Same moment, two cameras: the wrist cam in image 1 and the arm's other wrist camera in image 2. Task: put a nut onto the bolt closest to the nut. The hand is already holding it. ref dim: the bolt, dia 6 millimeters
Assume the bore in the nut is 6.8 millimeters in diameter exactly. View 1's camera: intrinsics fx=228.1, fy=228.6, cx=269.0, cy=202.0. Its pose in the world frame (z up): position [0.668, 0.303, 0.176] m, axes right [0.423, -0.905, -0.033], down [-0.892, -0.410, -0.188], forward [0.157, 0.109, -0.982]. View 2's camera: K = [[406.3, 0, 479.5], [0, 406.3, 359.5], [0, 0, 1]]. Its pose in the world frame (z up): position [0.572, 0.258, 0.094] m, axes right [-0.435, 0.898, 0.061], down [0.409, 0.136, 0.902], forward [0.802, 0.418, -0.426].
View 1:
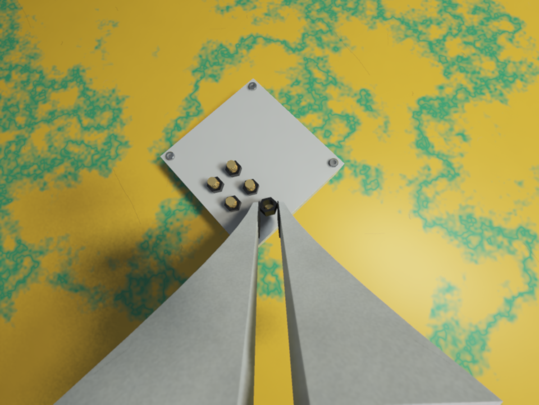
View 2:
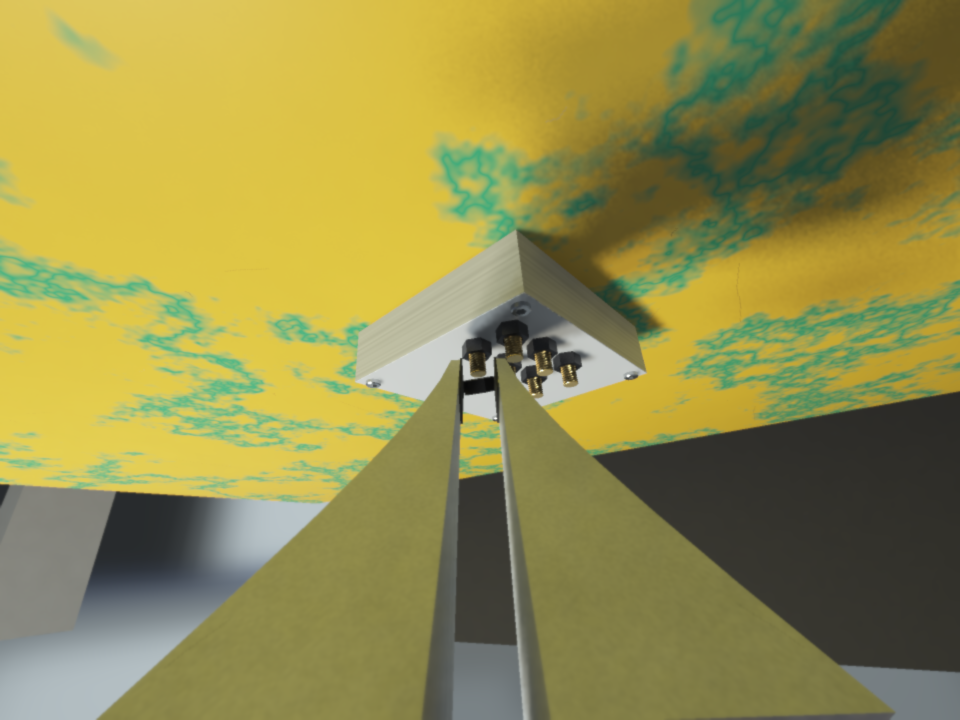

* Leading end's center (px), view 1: x=269, y=209
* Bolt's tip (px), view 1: x=268, y=203
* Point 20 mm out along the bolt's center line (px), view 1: x=267, y=196
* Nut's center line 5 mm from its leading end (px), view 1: x=267, y=204
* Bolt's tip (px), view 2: x=478, y=374
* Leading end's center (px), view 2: x=478, y=378
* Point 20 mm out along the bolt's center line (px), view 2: x=481, y=429
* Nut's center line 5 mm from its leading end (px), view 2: x=480, y=392
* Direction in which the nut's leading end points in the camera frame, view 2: [-0.16, -0.99, 0.04]
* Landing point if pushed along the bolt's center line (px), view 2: x=477, y=370
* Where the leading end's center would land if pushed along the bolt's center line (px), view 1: x=269, y=209

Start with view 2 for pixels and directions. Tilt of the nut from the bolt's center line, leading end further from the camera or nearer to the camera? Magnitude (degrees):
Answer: Nearer, 23°

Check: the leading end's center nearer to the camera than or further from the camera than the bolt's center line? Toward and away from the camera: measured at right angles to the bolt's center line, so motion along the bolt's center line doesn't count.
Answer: Nearer

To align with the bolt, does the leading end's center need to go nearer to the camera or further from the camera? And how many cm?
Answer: Further, 0.38 cm
